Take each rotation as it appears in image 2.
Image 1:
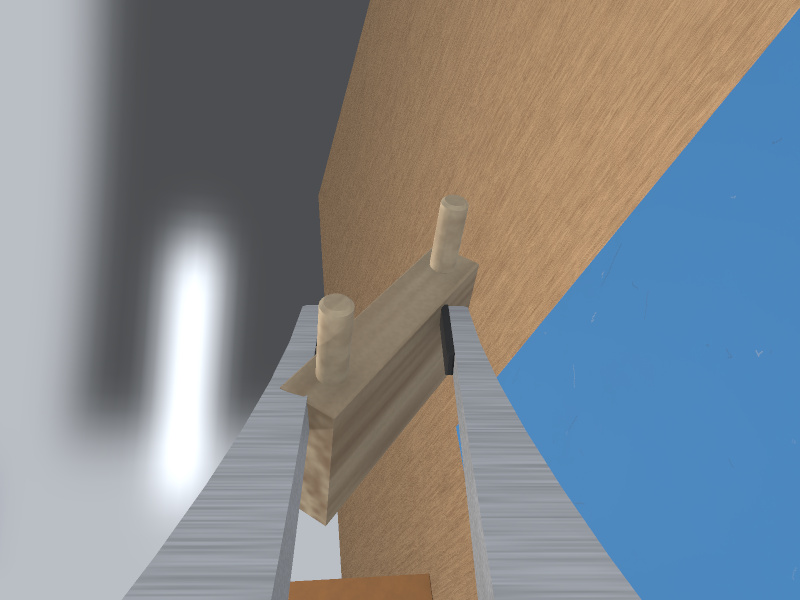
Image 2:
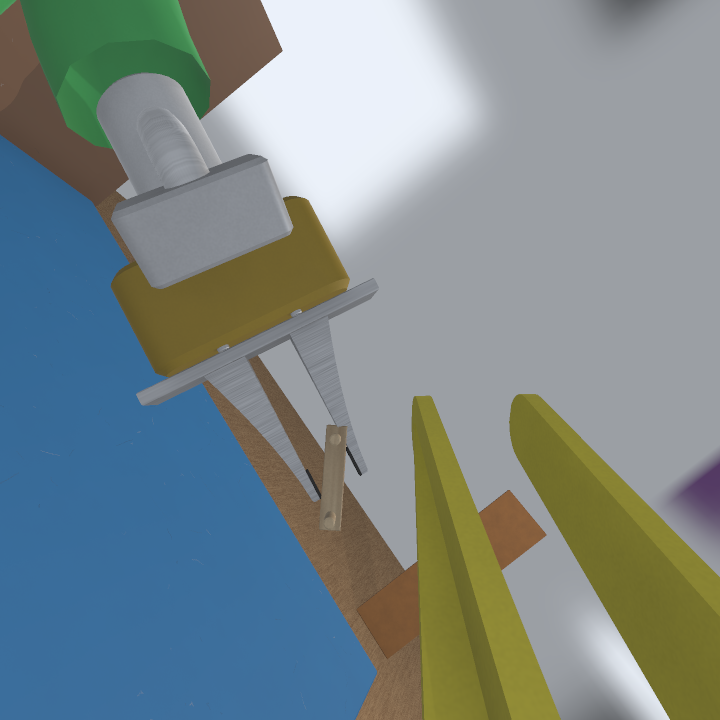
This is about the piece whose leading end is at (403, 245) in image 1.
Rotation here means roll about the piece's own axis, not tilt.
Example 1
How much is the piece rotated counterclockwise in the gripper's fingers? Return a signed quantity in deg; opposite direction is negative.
-32
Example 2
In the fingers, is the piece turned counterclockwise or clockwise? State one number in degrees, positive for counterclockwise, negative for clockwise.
-32
